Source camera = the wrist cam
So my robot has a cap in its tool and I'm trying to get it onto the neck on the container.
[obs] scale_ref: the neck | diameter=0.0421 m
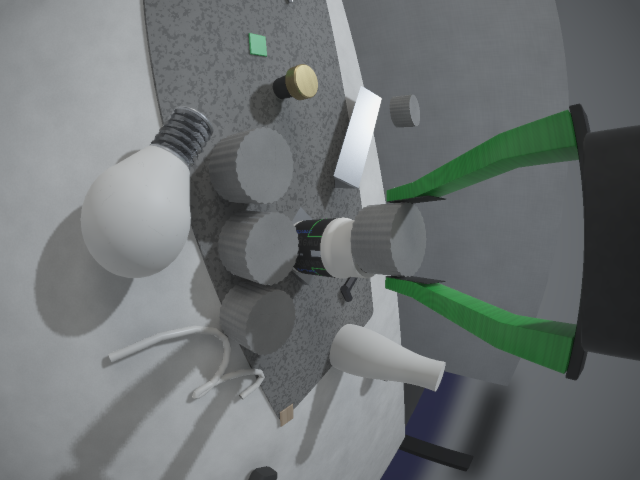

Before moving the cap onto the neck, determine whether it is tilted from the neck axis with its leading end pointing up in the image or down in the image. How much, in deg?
up, 1 degree

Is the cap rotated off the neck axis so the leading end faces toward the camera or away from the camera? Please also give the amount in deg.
away, 1 degree

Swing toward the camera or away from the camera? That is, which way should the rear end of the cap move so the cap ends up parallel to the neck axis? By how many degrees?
away, 1 degree

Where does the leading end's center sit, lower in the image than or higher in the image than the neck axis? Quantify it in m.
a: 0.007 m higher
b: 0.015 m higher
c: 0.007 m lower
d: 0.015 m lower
a

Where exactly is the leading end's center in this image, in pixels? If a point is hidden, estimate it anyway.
(372, 239)

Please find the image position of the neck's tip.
(369, 248)

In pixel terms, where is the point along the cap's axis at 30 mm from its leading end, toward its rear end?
(409, 239)

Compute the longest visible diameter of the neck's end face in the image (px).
57 px

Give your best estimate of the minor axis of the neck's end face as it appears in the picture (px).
33 px

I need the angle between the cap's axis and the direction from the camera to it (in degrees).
54 degrees

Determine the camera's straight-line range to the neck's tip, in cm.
20.3 cm

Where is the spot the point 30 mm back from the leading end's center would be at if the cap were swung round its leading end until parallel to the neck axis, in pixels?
(409, 239)
